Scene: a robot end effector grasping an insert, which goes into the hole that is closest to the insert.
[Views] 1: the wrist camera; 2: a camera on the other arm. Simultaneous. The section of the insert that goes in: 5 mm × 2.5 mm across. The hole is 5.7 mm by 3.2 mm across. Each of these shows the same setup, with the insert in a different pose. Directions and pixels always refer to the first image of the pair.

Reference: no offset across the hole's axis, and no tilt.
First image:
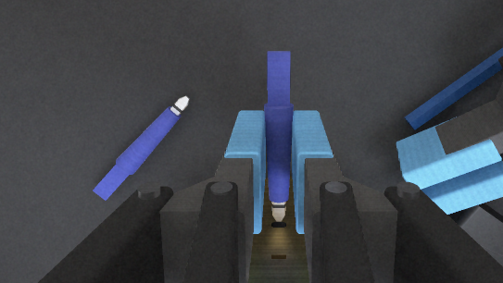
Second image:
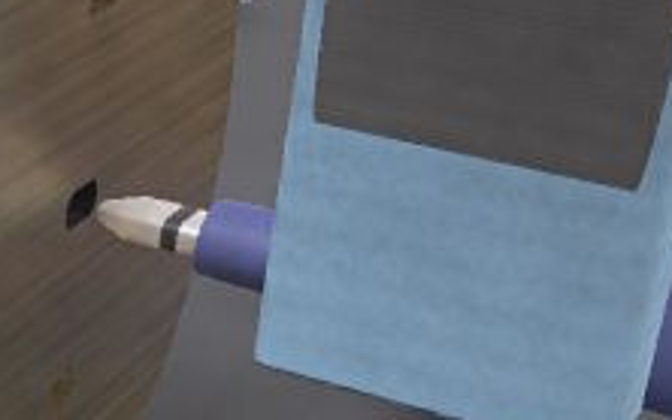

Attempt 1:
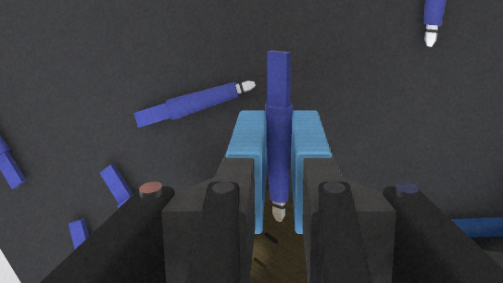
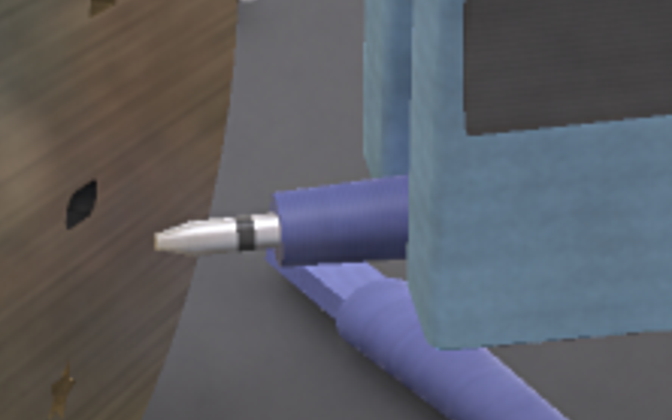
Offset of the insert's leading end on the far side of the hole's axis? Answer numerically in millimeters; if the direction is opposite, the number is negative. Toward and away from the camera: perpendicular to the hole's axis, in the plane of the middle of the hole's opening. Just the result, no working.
1.9
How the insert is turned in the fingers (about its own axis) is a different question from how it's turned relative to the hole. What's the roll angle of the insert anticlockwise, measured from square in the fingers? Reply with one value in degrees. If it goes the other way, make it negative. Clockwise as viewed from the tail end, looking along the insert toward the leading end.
-30
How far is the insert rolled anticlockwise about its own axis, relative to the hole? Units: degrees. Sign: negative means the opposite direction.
-16
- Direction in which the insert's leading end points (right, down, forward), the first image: [0.00, 0.98, 0.18]
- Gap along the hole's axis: 6.2 mm

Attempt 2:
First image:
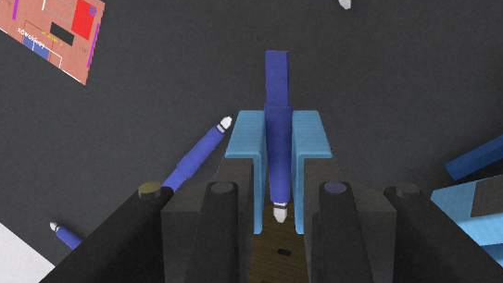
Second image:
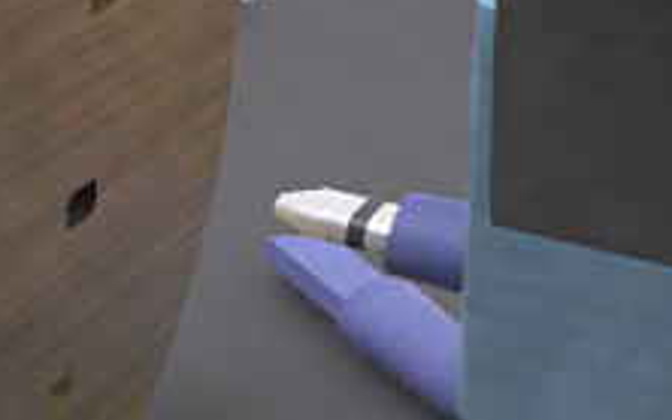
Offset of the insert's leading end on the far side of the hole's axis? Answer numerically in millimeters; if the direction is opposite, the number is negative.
-3.8
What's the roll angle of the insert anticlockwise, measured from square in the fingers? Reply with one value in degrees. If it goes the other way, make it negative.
-18
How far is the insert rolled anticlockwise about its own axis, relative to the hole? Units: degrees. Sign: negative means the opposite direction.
4
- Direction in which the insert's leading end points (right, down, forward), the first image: [0.02, 0.99, 0.16]
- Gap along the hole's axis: 15.7 mm
